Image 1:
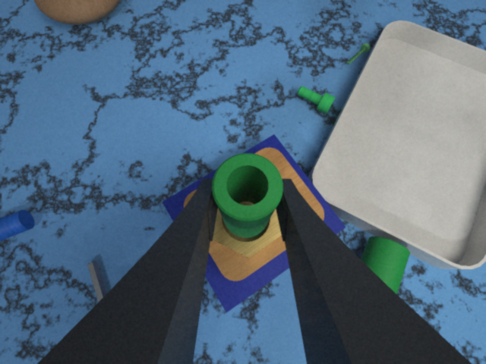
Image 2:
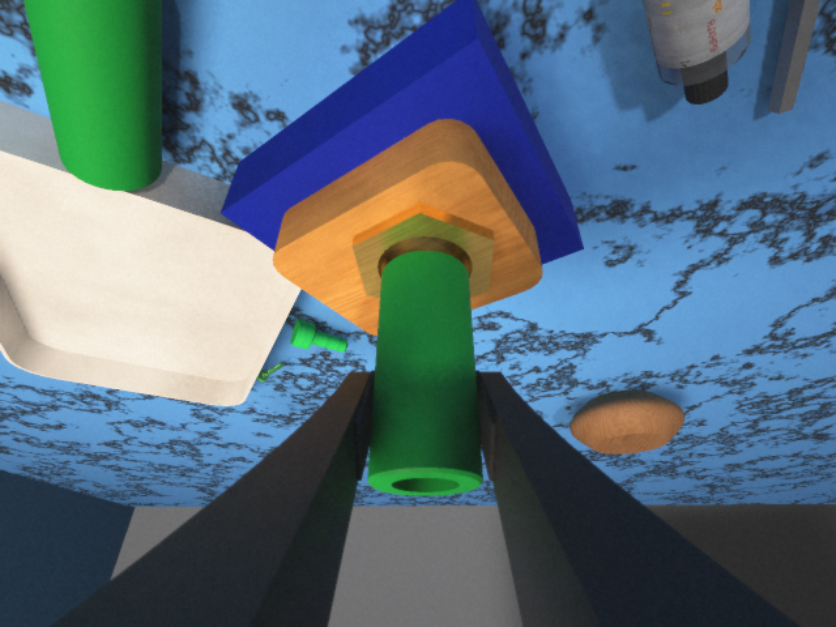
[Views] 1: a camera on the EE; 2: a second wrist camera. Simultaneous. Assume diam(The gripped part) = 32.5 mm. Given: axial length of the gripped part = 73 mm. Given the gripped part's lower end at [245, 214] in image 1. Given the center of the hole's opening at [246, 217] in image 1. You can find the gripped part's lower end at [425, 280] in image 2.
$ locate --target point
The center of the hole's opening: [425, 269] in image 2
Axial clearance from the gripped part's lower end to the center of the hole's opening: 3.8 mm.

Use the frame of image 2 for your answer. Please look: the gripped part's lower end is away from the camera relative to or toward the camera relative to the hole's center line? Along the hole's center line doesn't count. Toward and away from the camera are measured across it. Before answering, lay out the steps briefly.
Leading end at [425, 280], hole at [425, 269]
Gap along the axis ≈ 3.8 mm
Pushed straight in, it lands at [425, 272]
Its miss has a component of 2.1 px away from the camera
Scale that way ≈ 1.7 px/mm
Offset = 2.1 / 1.7 = 1.2 mm
So: away
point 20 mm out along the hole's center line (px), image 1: [246, 212]
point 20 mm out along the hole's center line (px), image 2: [425, 314]
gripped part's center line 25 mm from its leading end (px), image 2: [425, 338]
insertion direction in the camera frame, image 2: [0.00, -0.84, 0.54]
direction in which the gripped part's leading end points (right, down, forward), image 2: [0.00, -0.84, 0.54]
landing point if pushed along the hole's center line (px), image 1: [245, 215]
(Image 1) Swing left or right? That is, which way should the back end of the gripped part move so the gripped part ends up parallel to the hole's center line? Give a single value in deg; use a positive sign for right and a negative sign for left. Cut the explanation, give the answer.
0
